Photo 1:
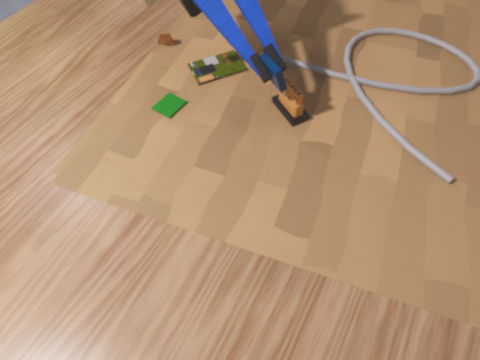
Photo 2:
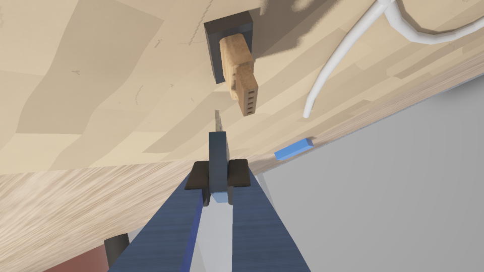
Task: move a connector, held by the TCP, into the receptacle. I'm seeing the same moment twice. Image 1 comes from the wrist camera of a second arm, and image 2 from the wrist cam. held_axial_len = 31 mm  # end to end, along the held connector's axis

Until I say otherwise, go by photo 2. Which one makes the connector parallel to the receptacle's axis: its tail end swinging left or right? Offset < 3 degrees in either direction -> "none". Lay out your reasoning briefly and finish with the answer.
Leading end at [219, 121]
30 mm back along its center line: [221, 195]
If it were straight, that would be at [244, 191]
The difference has a component of 21.7 px left
At about 2.65 px/mm, that's 21.7 / 2.65 = 8.2 mm
Its tail end leans asin(8.2 / 30) = 16° that way, so its leading end points right
Final answer: Right

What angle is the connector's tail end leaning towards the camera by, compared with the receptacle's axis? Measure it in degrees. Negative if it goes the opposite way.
5

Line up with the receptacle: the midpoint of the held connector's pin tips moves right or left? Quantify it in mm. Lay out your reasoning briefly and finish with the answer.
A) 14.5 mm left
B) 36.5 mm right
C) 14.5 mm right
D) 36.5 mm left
Leading end at [219, 121], receptacle at [250, 103]
Gap along the axis ≈ 3.0 mm
Pushed straight in, it lands at [217, 115]
Its miss has a component of 35.0 px left
Scale that way ≈ 2.41 px/mm
Offset = 35.0 / 2.41 = 14.5 mm
Final answer: C
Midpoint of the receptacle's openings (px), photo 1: [292, 86]
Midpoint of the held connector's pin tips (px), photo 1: [278, 89]
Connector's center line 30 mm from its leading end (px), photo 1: [270, 63]
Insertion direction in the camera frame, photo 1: [0.05, 0.56, 0.83]
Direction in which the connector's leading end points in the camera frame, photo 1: [0.32, 0.46, 0.83]
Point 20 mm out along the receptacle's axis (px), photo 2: [267, 147]
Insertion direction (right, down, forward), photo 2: [-0.33, -0.90, 0.28]
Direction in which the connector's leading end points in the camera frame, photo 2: [-0.05, -0.94, 0.35]
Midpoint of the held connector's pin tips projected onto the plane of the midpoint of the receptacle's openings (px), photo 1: [278, 92]
